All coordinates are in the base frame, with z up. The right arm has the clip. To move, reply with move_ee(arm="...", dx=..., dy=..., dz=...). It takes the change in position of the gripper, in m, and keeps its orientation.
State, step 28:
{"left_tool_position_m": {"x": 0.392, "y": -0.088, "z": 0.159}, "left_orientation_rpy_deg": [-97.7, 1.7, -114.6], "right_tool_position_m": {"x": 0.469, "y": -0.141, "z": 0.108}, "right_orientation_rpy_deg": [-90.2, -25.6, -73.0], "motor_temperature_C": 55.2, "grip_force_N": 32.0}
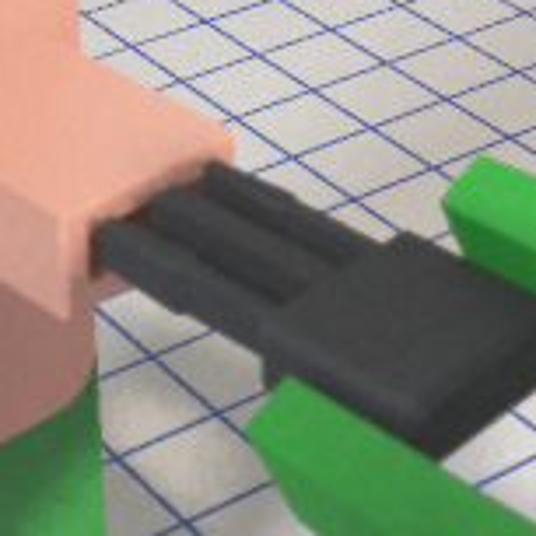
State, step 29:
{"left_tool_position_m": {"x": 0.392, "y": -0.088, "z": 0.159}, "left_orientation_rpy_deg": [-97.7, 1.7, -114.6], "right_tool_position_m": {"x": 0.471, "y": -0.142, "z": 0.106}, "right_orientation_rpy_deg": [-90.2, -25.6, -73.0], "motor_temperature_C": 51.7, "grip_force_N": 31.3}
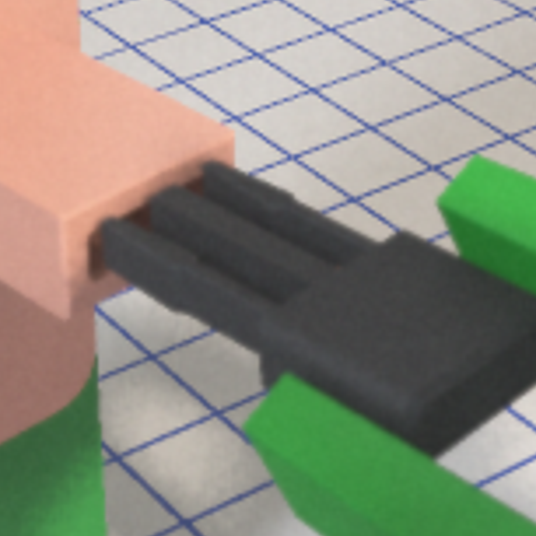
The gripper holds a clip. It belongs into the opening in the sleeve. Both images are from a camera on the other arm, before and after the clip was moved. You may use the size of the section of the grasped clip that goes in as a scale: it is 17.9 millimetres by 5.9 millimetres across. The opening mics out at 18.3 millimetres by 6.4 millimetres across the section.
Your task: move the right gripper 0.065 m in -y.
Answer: move_ee(arm="right", dx=0.000, dy=-0.065, dz=0.000)

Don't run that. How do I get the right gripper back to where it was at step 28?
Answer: move_ee(arm="right", dx=-0.002, dy=0.001, dz=0.002)
